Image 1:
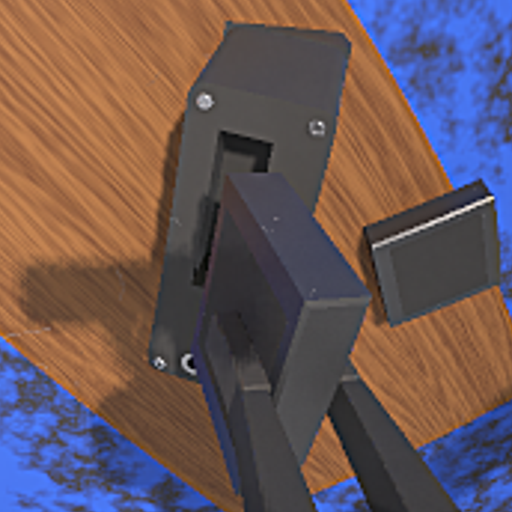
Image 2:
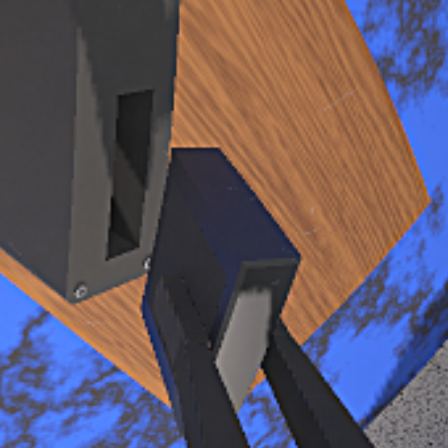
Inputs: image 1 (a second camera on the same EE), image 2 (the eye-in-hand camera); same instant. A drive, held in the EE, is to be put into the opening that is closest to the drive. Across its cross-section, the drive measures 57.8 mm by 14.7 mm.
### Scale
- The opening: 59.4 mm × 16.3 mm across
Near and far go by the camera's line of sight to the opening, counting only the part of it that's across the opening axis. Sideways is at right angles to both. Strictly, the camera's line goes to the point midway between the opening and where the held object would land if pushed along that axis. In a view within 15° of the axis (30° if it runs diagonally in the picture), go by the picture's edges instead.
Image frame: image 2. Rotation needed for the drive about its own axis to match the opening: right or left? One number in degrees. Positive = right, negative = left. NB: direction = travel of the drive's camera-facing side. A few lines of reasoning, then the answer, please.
Across its leading end, its midline runs from [158, 233] to [196, 232]
Matched to the opening, that would run from [158, 233] to [196, 232]
So it's rolled about 0°
So: 0

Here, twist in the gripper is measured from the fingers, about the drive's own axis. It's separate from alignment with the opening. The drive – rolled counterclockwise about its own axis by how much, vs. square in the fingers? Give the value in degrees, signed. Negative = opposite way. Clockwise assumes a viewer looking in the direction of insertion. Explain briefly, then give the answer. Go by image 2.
Across its leading end, its midline runs from [158, 233] to [196, 232]
Square in the fingers, that would run from [158, 233] to [196, 232]
So it's rolled about 0°
So: 0

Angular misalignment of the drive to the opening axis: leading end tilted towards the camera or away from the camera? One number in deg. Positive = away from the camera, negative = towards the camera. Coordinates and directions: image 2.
22

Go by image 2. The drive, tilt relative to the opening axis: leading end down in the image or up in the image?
Up

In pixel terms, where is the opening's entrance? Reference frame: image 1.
[229, 220]

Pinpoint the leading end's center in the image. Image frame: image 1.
[232, 267]

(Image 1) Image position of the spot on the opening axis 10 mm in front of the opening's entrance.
[221, 238]

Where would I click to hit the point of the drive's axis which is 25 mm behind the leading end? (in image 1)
[261, 326]

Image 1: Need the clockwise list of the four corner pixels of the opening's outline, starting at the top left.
[219, 129], [273, 142], [236, 298], [190, 284]

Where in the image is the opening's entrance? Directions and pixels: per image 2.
[130, 177]

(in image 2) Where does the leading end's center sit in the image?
[177, 233]

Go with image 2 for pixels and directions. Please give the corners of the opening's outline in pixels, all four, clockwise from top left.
[117, 95], [153, 88], [139, 247], [105, 260]

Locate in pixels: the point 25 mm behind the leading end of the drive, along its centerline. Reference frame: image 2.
[203, 285]

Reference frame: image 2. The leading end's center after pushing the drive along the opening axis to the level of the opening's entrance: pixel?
[114, 199]

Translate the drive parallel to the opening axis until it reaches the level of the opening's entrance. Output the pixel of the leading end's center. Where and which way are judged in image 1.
[254, 209]

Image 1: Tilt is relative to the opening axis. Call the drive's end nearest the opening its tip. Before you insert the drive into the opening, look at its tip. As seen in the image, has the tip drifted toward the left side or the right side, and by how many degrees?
The left side, 28 degrees

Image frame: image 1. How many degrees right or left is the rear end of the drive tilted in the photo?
28° right.
